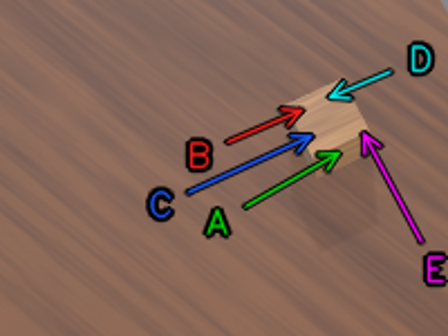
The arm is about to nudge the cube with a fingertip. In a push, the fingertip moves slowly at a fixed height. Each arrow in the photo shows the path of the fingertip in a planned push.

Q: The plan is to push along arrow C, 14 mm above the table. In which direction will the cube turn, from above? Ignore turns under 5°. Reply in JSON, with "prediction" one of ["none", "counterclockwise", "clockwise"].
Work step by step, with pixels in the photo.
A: The push goes from (188, 192) to (310, 136).
In the photo, it goes mostly right.
The center of mass is at (328, 129).
The push's line passes through the center of mass.
Pushing right, through the center of mass, slides it with almost no turn.
Answer: {"prediction": "none"}
